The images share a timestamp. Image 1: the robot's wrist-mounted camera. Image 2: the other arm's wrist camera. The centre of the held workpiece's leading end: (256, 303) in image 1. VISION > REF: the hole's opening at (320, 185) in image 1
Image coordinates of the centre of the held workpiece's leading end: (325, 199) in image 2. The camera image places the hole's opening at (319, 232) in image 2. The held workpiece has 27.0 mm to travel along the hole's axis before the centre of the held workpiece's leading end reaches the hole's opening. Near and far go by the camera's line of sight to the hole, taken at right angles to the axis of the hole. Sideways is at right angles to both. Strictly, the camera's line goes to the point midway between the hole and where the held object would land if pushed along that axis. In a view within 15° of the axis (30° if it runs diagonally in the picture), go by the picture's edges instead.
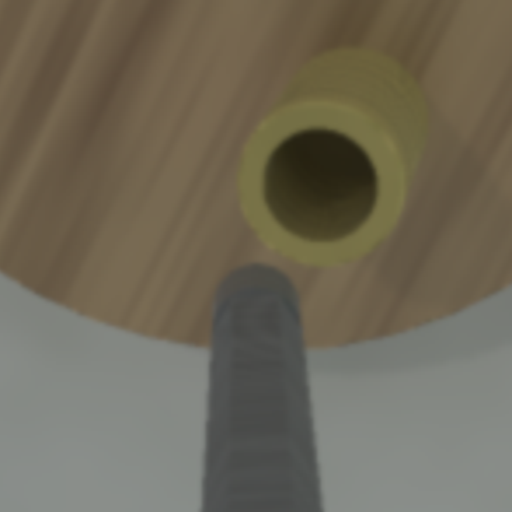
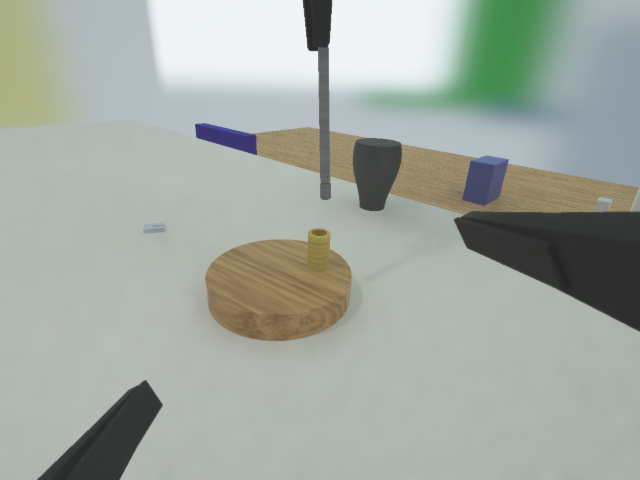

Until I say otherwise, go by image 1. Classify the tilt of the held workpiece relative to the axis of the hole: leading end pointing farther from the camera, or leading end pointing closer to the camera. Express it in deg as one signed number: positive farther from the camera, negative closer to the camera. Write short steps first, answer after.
If it were straight, the held workpiece would be seen about 20° from end-on
It's seen about 12° from end-on
Its rear end leans 20 - 12 = 8° closer to the camera, so its leading end points farther from the camera
Answer: 8
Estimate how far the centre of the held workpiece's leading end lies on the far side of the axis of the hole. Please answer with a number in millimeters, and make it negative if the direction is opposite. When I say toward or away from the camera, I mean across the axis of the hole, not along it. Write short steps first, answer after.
Image 1: leading end at (256, 303), hole at (320, 185)
Image 2: leading end at (325, 199), hole at (319, 232)
Let g be the gap along the axis, d the offset away from image 1's camera, and s the offset to the right in image 1
s ≈ -0.1 mm
In image 1 it looks 11.7 mm out along the axis: 0.28 g + 0.96 d = 11.7
In image 2 it looks 23.5 mm out along the axis: 0.91 g - 0.25 d + 0.33 s = 23.5
Solving: g = 27.0 mm, d = 4.3 mm
Answer: 4.3
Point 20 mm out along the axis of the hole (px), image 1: (290, 240)
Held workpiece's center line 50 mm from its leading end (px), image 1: (260, 467)
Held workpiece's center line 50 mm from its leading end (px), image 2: (324, 124)
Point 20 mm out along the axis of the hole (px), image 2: (320, 207)
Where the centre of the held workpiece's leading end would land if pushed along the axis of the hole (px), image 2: (323, 234)
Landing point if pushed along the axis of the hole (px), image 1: (299, 222)
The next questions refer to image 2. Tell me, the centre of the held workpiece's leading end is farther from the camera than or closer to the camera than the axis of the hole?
Closer
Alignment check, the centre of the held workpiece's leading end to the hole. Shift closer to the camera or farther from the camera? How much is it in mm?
Farther, 2.6 mm
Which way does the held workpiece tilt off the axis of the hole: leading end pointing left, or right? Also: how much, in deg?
Right, 3 degrees
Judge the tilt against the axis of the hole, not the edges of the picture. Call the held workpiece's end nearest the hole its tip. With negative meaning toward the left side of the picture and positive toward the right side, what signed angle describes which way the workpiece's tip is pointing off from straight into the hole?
+3°
